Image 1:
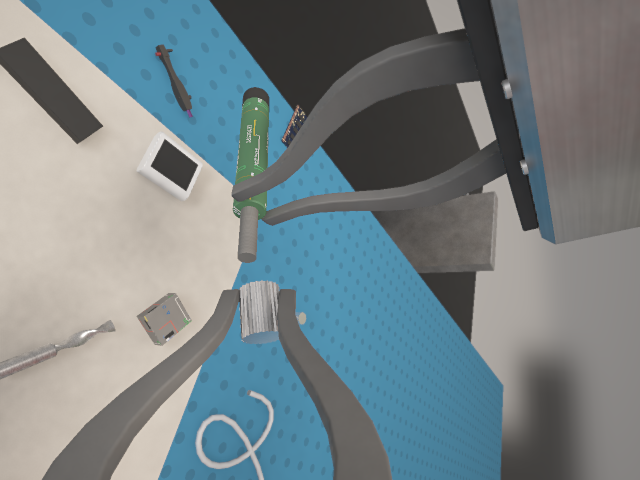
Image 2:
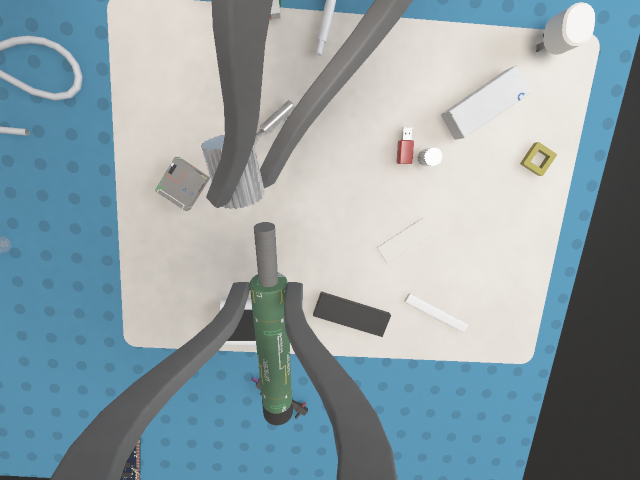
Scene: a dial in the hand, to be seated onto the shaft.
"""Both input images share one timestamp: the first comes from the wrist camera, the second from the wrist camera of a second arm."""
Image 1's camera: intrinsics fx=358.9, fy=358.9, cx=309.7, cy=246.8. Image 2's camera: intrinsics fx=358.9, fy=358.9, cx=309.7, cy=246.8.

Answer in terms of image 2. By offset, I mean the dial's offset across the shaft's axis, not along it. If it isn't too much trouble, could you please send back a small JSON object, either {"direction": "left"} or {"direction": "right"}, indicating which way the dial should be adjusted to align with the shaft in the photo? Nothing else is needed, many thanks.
{"direction": "right"}

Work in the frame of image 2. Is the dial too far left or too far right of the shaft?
left

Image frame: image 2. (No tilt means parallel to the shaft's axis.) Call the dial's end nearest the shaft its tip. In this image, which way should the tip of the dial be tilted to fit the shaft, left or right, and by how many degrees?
Left, 8 degrees
